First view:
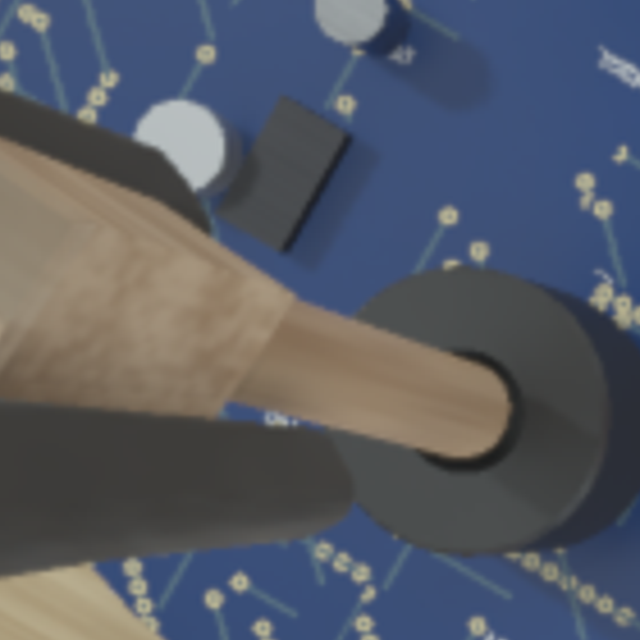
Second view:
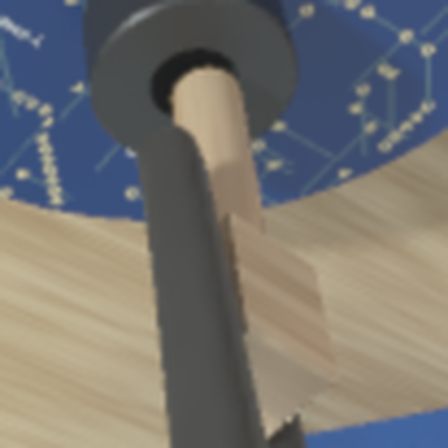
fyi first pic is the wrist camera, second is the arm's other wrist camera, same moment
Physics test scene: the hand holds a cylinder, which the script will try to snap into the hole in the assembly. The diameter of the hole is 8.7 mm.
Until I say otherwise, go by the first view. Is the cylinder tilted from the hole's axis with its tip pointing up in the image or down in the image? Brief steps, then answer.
Tip at [462, 409]
30 mm back along its center line: [141, 312]
If it were straight, that would be at [180, 375]
The difference has a component of 57.8 px up in the image
At about 20.09 px/mm, that's 57.8 / 20.09 = 2.9 mm
Its tail end leans asin(2.9 / 30) = 6° that way, so its tip points down in the image
Answer: down
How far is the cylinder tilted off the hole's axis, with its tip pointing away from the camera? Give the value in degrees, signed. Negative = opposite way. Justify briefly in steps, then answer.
Tip at [462, 409]
30 mm back along its center line: [141, 312]
If it were straight, that would be at [180, 375]
The difference has a component of 47.6 px farther from the camera
At about 20.13 px/mm, that's 47.6 / 20.13 = 2.4 mm
Its tail end leans asin(2.4 / 30) = 5° that way, so its tip points closer to the camera
Answer: -5
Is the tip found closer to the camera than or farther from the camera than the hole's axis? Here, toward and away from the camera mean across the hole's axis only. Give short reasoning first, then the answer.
The first view: tip at [462, 409], hole at [462, 411]
The second view: tip at [206, 97], hole at [194, 85]
Let g be the gap along the axis, d the offset away from the first view's camera, and s the offset downward in the first view
s ≈ -0.1 mm
In the first view it looks 0.0 mm out along the axis: 0.43 g + 0.9 d = 0.0
In the second view it looks 1.4 mm out along the axis: 0.62 g - 0.32 d + 0.71 s = 1.4
Solving: g = 1.9 mm, d = -0.9 mm
Answer: closer
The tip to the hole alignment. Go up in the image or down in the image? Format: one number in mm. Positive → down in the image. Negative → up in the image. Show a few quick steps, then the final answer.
Tip at [462, 409], hole at [462, 411]
Gap along the axis ≈ 2.0 mm
Pushed straight in, it lands at [476, 411]
Its miss has a component of 1.7 px up in the image
Scale that way ≈ 14.42 px/mm
Offset = 1.7 / 14.42 = 0.1 mm
Answer: 0.1
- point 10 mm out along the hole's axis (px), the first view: [388, 402]
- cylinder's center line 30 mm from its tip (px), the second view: [236, 294]
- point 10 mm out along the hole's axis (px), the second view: [208, 151]
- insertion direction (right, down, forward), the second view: [-0.04, -0.70, 0.71]
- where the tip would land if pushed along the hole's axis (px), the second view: [204, 85]
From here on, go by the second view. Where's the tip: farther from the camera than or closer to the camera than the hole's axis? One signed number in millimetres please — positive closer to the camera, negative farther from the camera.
-0.3
